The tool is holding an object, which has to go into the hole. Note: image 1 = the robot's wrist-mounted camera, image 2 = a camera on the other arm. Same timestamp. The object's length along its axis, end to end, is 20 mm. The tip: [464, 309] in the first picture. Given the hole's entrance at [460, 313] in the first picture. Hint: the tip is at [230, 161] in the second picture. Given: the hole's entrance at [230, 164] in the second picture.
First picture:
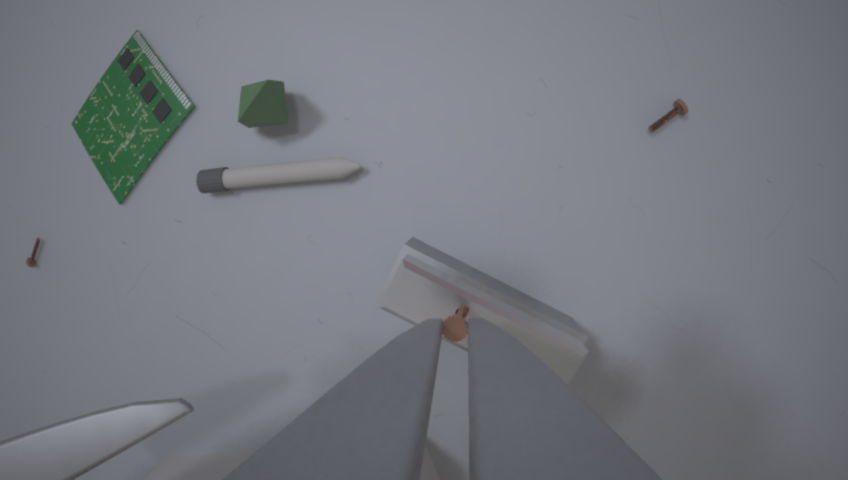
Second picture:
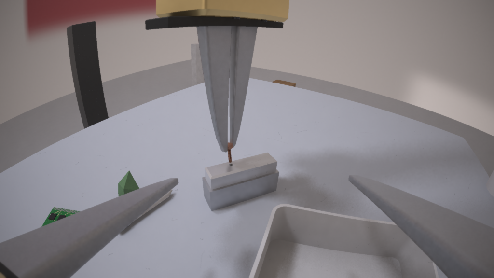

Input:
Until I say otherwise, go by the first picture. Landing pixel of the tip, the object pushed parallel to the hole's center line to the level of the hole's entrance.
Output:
[464, 307]

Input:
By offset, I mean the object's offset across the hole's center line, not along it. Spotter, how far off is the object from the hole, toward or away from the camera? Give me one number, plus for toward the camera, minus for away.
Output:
+1.8 mm

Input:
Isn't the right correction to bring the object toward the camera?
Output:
No

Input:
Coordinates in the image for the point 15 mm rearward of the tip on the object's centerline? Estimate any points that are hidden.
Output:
[457, 324]

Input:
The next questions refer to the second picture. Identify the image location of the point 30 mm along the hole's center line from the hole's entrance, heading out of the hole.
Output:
[231, 136]

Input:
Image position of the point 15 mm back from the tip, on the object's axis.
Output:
[229, 149]

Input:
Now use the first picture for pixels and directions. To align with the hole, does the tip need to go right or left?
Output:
left

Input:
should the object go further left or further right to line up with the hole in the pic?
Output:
further left

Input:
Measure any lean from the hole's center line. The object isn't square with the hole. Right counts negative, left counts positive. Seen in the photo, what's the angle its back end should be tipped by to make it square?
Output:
-8°

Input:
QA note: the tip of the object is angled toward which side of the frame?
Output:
Right

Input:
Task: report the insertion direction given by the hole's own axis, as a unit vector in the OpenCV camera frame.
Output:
[0.09, -0.11, 0.99]

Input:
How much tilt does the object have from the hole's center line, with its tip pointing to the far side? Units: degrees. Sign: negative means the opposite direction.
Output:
-1

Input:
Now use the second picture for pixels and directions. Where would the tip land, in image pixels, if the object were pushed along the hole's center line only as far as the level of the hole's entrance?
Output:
[230, 163]

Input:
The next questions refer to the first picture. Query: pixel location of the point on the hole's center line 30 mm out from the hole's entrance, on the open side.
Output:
[459, 345]
